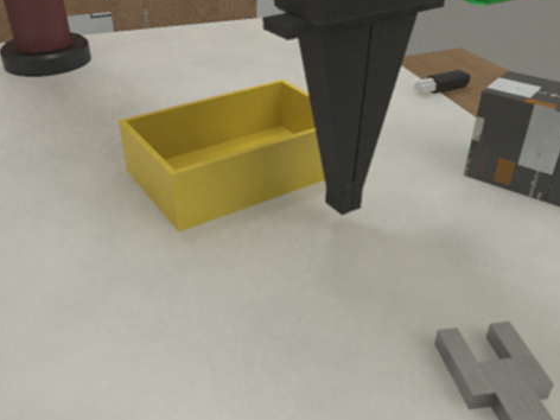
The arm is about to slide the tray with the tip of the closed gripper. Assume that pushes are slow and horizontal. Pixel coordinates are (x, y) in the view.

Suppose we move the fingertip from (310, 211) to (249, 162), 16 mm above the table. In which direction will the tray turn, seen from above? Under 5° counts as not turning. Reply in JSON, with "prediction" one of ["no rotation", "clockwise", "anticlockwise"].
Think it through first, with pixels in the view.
In the view, it goes mostly left.
The center of mass is at (237, 153).
The push's line passes through the center of mass.
Pushing left, through the center of mass, slides it with almost no turn.
Answer: {"prediction": "no rotation"}
